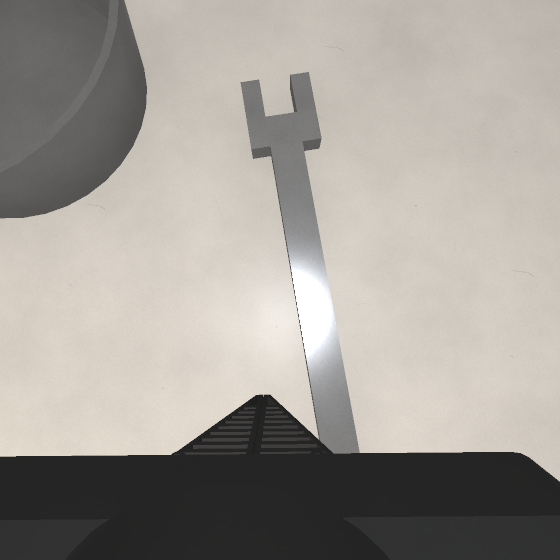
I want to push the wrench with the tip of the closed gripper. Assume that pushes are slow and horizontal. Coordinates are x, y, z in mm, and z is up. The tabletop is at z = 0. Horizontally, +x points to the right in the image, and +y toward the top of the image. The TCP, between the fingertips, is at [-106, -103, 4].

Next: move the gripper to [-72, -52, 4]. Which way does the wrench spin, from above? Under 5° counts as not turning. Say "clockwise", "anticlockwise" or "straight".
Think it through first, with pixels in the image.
The push goes from [263, 401] to [336, 288].
In the image, it goes mostly up.
The center of mass is at [303, 244].
The push's line passes right of the center of mass.
Pushing up, right of the center of mass, turns it counterclockwise.
Answer: anticlockwise
